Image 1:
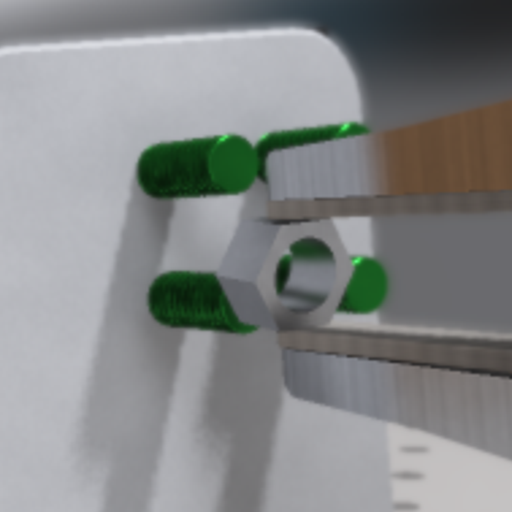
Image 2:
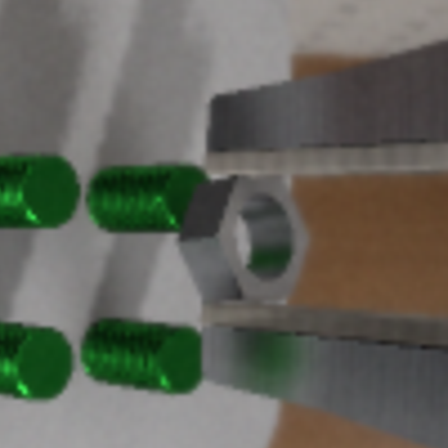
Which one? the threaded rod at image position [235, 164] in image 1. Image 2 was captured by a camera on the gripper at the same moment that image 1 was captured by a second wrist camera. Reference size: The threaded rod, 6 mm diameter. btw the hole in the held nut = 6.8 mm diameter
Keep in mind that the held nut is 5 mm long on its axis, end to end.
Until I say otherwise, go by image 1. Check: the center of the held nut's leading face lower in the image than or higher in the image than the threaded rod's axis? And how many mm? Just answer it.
Lower, 10 mm
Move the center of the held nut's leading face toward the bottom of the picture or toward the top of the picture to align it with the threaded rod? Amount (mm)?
Up, 10 mm
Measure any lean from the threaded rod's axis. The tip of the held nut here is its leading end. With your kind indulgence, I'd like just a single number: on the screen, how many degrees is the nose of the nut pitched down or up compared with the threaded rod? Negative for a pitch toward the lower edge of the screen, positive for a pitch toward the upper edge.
+7°
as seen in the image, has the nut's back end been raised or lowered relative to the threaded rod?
it's been lowered.
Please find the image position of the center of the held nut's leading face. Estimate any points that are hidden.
(262, 267)
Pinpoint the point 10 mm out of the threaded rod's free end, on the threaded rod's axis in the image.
(320, 156)
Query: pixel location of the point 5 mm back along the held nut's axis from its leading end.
(304, 275)
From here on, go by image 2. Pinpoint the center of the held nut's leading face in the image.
(221, 244)
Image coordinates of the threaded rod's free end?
(185, 360)
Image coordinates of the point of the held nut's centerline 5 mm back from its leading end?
(264, 237)
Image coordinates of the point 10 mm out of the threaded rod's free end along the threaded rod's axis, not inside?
(269, 372)
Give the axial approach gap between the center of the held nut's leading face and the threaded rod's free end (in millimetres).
3 mm
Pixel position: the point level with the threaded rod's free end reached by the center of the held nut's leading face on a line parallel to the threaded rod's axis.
(196, 243)
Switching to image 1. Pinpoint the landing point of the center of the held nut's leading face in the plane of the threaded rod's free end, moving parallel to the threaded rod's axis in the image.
(237, 266)
